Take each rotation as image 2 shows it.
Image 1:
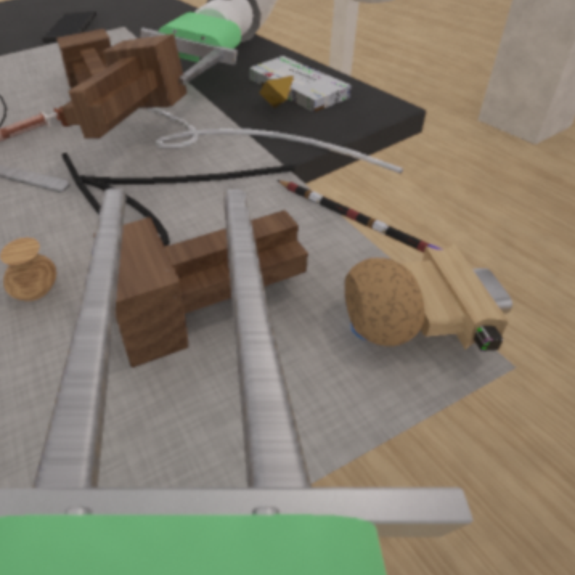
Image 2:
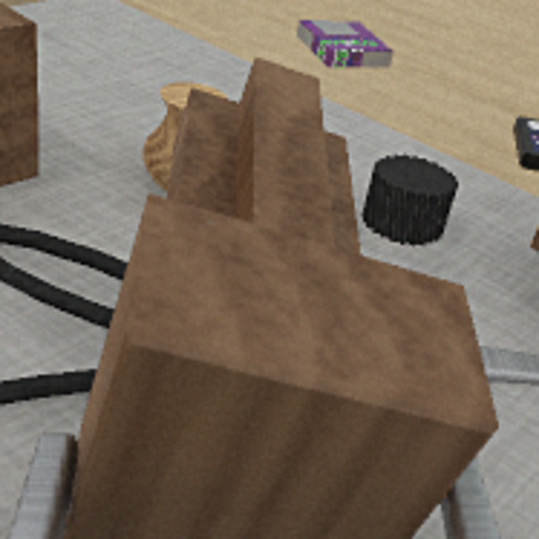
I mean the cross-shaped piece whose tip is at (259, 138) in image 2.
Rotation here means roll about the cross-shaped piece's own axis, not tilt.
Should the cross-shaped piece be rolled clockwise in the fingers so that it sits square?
No

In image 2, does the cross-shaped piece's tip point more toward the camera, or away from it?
Away

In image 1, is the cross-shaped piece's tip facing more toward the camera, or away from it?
Toward
